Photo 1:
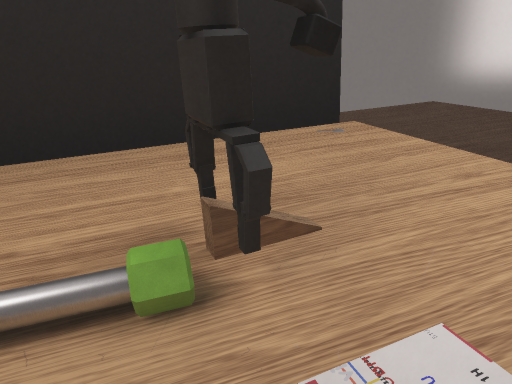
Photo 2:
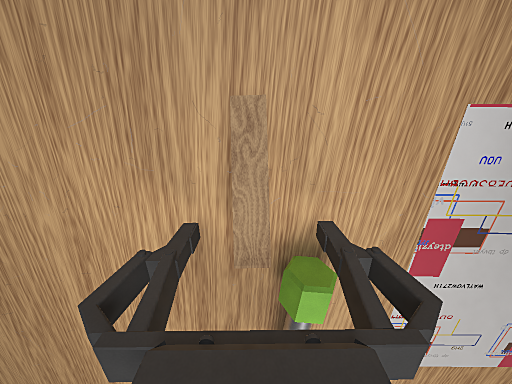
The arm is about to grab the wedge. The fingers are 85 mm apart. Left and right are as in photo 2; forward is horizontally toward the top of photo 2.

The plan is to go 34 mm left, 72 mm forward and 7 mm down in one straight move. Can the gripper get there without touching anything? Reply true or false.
true
